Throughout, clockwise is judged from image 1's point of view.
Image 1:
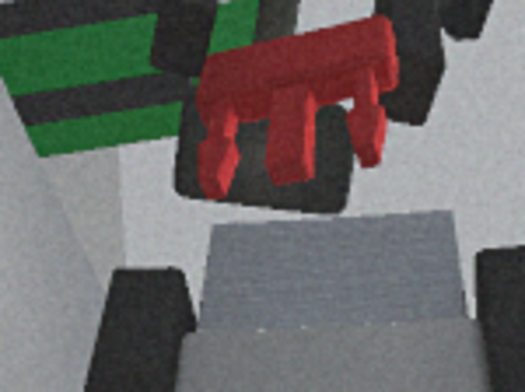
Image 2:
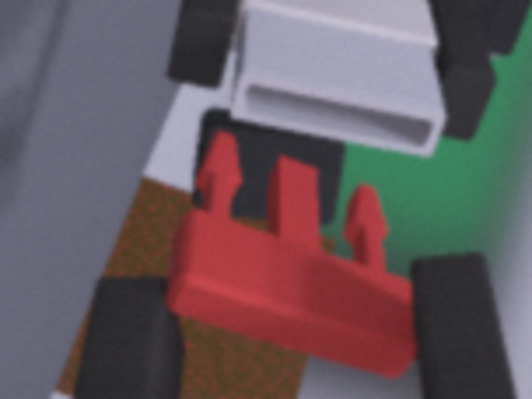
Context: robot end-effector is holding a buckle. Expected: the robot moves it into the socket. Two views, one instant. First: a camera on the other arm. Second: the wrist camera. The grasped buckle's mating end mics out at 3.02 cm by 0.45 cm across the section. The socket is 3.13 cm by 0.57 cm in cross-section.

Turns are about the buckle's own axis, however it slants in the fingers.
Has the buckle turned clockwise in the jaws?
no
